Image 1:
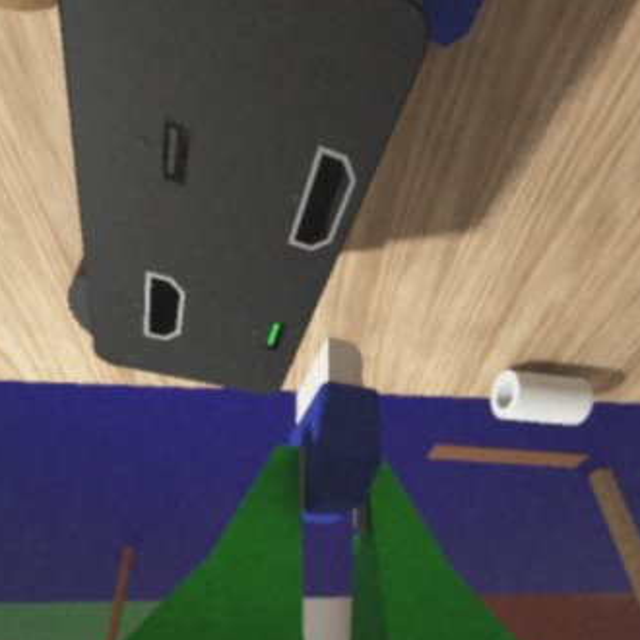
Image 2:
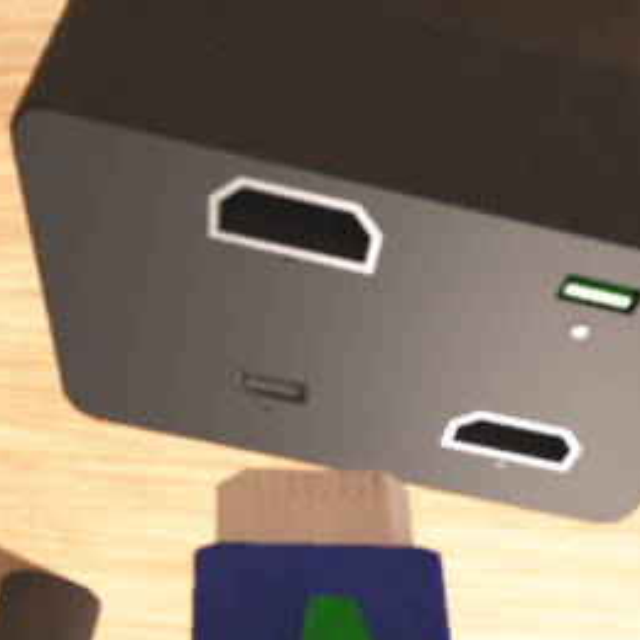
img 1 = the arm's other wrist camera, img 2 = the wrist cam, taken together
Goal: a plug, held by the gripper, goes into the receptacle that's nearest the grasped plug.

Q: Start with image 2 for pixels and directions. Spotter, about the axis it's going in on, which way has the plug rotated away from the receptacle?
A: Counterclockwise

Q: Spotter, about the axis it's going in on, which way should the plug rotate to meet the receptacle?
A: Clockwise

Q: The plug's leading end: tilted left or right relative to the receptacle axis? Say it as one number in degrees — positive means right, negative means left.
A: -10

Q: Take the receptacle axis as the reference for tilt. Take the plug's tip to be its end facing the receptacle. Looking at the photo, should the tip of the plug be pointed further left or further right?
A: It should be pointed further right.
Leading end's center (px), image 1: (330, 370)
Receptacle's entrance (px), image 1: (322, 205)
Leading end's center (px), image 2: (313, 489)
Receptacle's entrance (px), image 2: (295, 224)
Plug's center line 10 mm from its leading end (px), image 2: (316, 563)
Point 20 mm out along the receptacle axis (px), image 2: (272, 325)
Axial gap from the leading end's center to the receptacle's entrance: 47 mm
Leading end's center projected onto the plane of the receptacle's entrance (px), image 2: (359, 219)
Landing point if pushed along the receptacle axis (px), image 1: (322, 240)

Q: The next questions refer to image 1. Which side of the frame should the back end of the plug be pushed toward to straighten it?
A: Right

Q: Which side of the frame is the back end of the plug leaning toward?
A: Left
